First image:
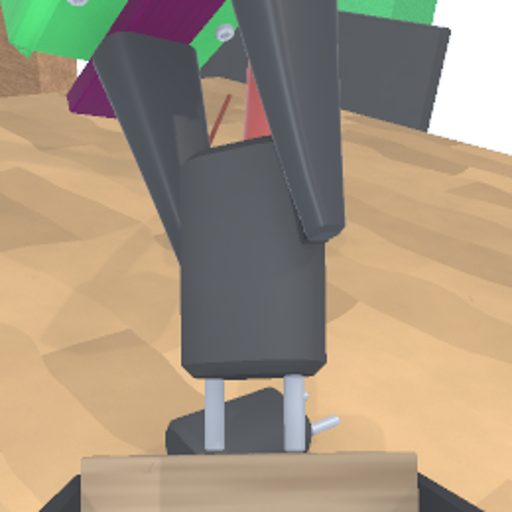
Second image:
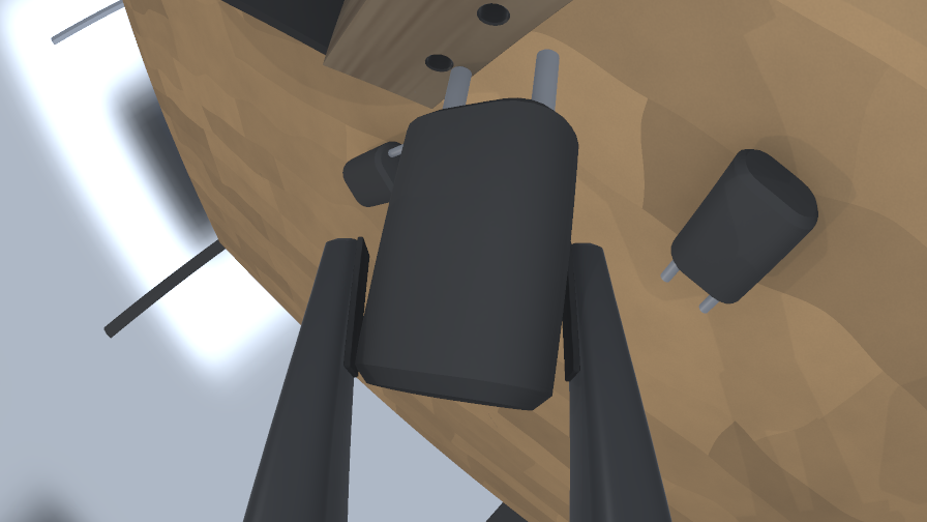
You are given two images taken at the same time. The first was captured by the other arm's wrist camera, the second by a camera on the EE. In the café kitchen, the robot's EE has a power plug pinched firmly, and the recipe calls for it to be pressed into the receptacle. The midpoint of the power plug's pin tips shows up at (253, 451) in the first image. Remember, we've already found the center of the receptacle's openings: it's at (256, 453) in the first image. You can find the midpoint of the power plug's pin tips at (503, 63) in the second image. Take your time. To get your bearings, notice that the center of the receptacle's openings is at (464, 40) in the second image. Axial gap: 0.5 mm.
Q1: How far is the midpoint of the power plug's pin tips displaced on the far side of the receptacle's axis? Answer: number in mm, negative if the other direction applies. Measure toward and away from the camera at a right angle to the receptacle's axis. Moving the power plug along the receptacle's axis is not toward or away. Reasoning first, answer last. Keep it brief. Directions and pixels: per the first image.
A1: The first image: tip at (253, 451), receptacle at (256, 453)
The second image: tip at (503, 63), receptacle at (464, 40)
Let g be the gap along the axis, d the offset away from the first image's camera, and s the offset to the right in the first image
s ≈ -0.6 mm
In the first image it looks 0.5 mm out along the axis: 1.0 g = 0.5
In the second image it looks 8.3 mm across the axis (right is positive): 0.85 d - 0.53 s = 8.3
Solving: g = 0.5 mm, d = 9.4 mm
Answer: 9.4
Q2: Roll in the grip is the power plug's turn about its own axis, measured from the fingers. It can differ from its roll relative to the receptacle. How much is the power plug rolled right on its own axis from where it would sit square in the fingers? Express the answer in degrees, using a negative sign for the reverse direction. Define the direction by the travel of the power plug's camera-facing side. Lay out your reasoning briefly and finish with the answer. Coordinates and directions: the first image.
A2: Across its tip, its midline runs from (206, 450) to (304, 452)
Square in the fingers, that would run from (223, 449) to (288, 453)
So it's rolled about 29° right
Answer: 29
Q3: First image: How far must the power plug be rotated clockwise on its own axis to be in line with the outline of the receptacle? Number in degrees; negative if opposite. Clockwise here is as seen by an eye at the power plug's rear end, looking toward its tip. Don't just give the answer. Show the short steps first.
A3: Across its tip, its midline runs from (206, 450) to (304, 452)
Matched to the receptacle, that would run from (200, 452) to (306, 450)
So it's rolled about 29° clockwise
Answer: -29
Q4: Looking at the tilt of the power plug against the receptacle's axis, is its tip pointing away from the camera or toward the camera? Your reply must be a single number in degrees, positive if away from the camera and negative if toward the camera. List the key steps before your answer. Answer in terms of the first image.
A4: If it were straight, the power plug would be seen about 90° from end-on
It's seen about 87° from end-on
Its rear end leans 90 - 87 = 3° toward the camera, so its tip points away from the camera
Answer: 3
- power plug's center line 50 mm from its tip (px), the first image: (251, 221)
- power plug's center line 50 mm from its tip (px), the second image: (462, 310)
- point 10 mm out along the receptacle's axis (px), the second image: (457, 81)
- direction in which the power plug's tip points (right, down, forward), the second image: [0.16, -0.94, 0.29]
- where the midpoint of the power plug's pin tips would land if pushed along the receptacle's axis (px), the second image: (503, 61)
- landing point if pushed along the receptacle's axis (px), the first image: (253, 453)
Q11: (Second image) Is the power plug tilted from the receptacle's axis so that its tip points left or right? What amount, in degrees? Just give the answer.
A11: right, 3°
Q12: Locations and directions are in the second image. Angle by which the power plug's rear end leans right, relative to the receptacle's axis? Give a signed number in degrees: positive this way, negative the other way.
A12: -3
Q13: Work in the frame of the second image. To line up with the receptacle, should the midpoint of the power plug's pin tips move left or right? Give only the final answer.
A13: left
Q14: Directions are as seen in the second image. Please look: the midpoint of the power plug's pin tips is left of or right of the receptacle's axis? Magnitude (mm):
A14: right, 8.1 mm
